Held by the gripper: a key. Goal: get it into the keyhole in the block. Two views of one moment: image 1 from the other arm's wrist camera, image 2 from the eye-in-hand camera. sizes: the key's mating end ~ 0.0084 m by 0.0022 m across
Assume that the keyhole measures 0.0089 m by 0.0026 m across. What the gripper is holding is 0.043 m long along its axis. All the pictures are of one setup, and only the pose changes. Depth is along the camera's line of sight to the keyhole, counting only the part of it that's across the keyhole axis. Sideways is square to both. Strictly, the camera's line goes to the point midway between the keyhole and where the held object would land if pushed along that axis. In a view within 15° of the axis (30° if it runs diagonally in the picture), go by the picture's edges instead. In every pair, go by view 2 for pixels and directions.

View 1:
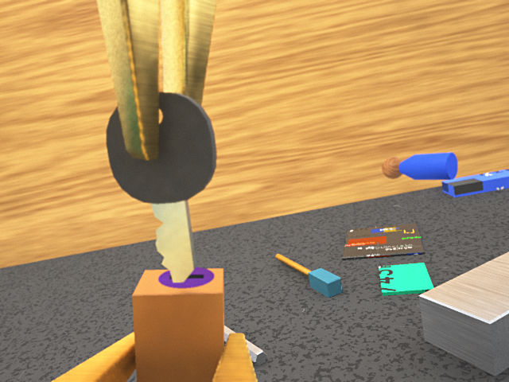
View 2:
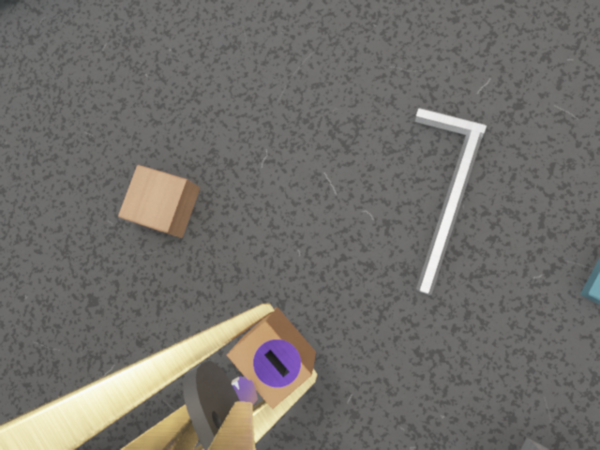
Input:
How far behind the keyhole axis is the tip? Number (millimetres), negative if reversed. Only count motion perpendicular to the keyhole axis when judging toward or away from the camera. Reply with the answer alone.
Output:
9

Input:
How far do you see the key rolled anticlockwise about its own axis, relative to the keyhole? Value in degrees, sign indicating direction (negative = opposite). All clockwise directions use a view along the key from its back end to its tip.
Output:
-14

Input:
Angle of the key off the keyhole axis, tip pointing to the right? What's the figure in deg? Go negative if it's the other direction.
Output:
5

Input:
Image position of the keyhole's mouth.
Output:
[276, 363]

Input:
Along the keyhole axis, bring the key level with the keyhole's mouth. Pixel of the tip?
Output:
[252, 382]

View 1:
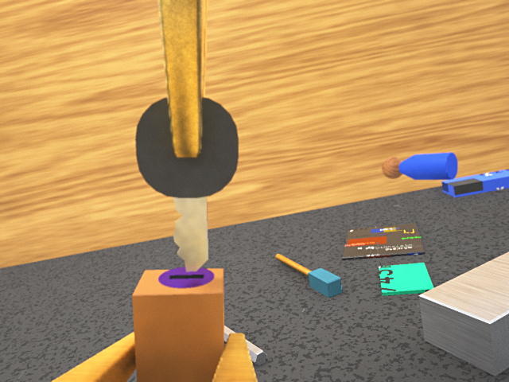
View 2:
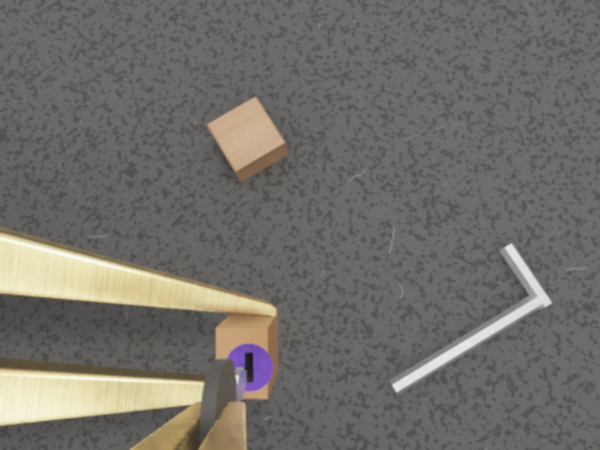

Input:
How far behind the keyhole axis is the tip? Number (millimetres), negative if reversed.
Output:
2

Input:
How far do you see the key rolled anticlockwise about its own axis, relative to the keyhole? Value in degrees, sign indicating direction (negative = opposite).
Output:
0

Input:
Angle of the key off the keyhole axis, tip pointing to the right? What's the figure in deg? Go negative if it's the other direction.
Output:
0

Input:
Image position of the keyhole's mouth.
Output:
[248, 367]

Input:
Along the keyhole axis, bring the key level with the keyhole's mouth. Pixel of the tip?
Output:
[244, 372]

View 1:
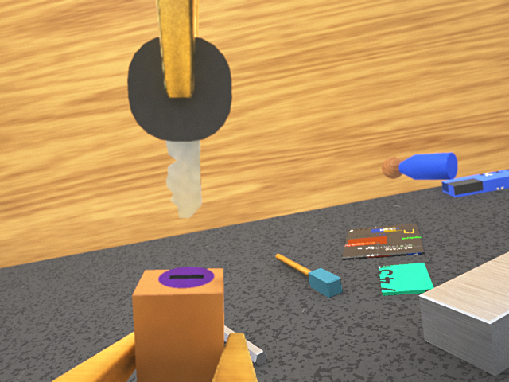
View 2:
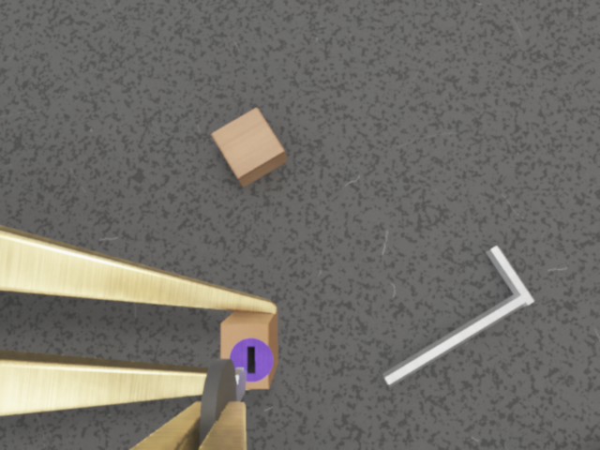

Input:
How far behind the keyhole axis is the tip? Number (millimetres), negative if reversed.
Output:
0

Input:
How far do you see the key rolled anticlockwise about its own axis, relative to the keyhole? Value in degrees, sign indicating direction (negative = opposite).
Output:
0

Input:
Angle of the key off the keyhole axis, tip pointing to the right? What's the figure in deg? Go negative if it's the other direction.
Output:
0

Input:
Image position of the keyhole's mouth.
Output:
[251, 360]

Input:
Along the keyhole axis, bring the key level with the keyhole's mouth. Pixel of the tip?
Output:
[251, 360]

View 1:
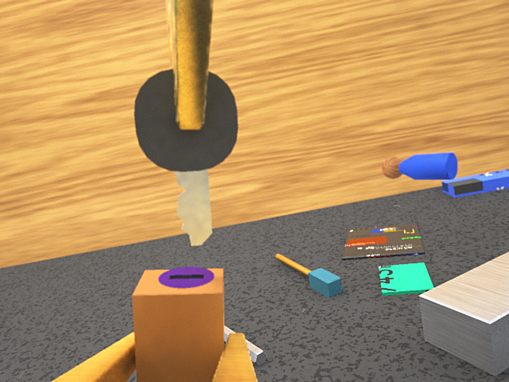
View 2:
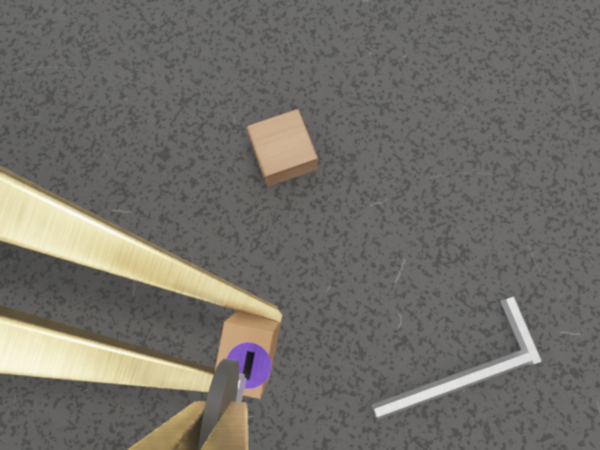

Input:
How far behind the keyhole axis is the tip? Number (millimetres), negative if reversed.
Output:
3

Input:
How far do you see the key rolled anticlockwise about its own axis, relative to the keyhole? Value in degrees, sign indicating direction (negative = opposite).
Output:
3

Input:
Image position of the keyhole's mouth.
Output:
[248, 365]

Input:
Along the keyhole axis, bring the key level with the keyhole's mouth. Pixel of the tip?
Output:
[246, 374]

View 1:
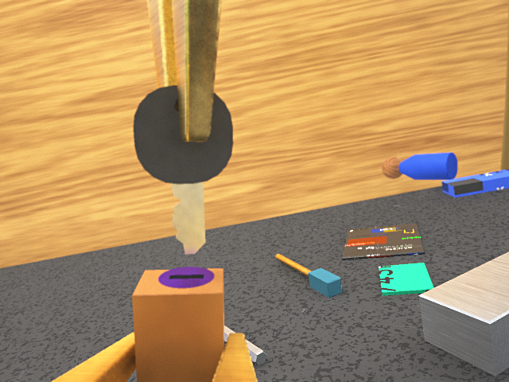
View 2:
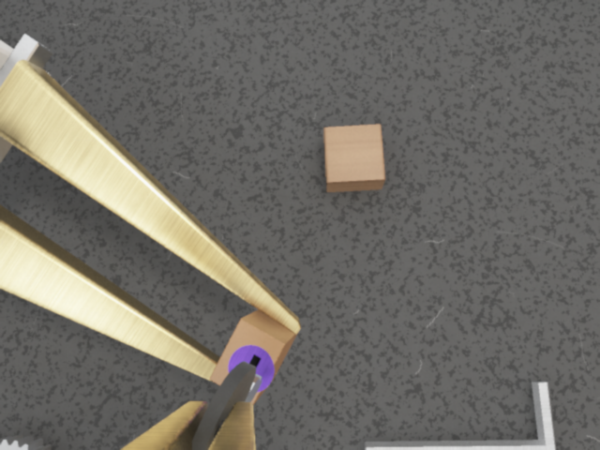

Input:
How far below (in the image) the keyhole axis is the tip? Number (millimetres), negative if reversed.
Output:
3

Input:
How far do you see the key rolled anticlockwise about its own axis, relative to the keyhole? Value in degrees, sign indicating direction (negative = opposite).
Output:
4

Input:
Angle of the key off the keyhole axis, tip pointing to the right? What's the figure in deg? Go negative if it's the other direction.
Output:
1

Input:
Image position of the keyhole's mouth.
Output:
[251, 368]

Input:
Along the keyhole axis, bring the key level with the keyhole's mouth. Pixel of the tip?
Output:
[261, 377]
